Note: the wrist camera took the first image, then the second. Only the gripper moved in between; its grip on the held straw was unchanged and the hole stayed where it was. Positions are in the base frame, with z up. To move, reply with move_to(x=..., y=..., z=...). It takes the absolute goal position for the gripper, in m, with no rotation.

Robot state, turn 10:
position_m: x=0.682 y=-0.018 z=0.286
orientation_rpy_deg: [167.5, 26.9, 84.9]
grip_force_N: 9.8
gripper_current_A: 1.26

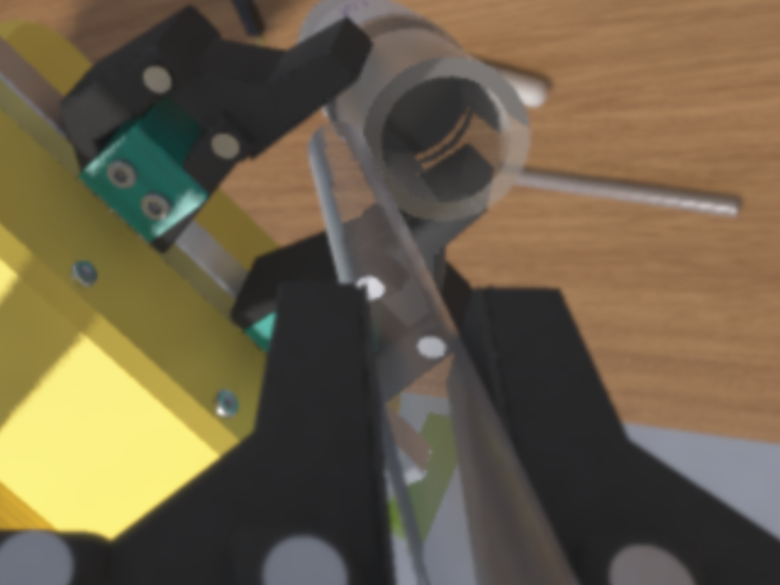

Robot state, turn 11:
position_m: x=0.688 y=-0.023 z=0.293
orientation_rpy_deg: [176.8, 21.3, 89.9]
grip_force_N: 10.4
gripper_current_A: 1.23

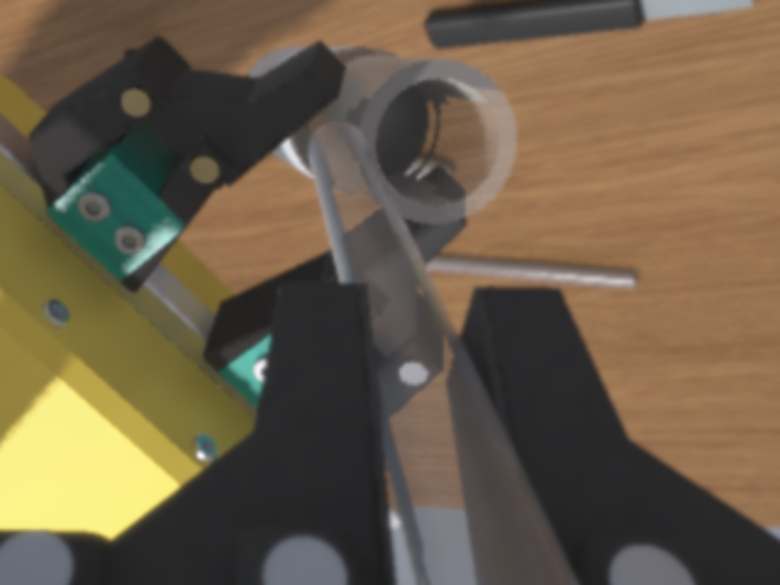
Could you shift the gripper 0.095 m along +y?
move_to(x=0.688, y=0.072, z=0.293)
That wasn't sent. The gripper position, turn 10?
x=0.682 y=-0.018 z=0.286
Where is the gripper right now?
x=0.688 y=-0.023 z=0.293
